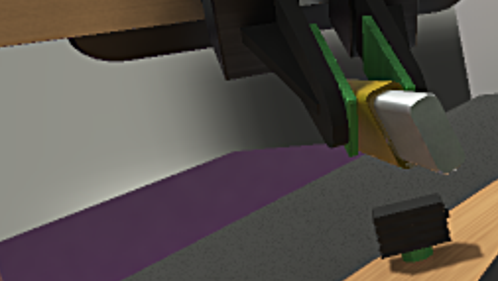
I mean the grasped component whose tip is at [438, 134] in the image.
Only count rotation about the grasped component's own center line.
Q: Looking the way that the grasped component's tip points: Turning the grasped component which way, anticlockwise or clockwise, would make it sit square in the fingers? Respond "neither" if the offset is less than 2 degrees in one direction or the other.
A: anticlockwise

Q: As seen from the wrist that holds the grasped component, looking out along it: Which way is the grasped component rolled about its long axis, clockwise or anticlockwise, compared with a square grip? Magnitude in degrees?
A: clockwise, 14 degrees
